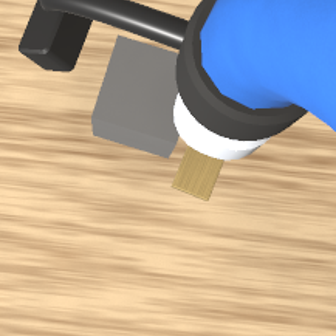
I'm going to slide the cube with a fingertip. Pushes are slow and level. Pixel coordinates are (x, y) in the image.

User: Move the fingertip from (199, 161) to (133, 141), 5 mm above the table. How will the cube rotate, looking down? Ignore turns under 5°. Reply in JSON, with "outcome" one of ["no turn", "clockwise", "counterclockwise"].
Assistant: {"outcome": "clockwise"}
